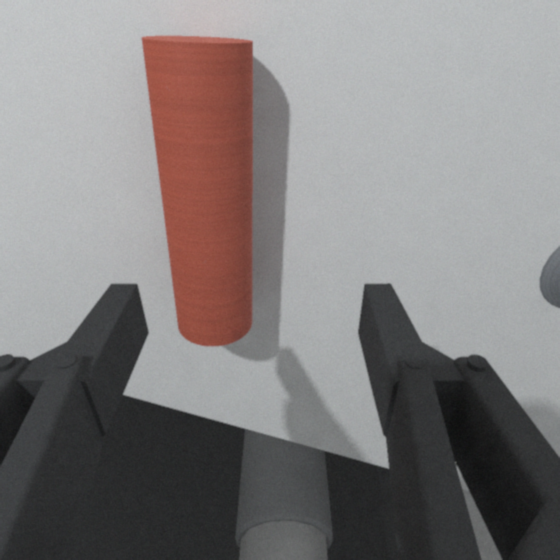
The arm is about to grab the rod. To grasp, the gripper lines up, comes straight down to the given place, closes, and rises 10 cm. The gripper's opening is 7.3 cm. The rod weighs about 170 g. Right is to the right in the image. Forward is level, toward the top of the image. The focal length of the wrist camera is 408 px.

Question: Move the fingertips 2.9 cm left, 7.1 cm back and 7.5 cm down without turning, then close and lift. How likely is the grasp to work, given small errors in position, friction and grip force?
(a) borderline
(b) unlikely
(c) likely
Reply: b
